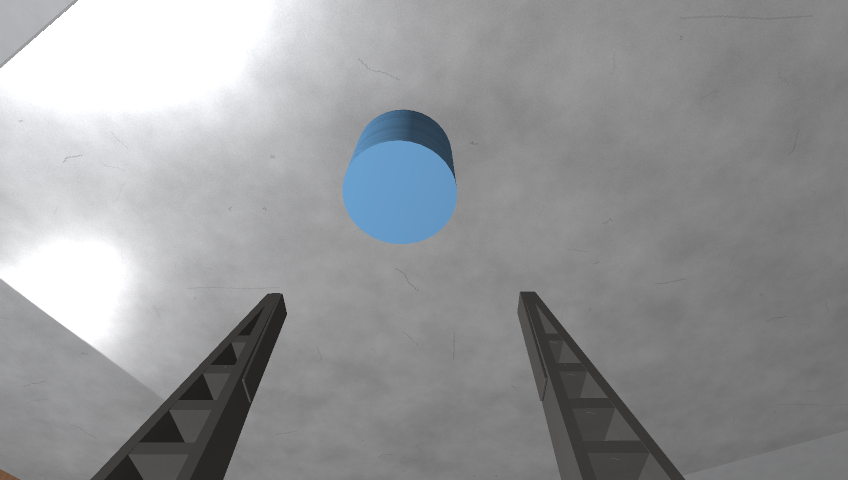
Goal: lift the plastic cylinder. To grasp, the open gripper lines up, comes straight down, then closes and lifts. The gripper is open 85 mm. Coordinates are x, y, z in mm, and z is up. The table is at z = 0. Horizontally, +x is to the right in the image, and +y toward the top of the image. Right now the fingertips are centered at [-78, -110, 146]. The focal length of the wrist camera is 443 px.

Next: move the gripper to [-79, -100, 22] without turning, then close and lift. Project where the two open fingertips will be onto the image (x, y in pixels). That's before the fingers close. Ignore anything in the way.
[336, 153] and [481, 152]

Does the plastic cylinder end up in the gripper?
Yes
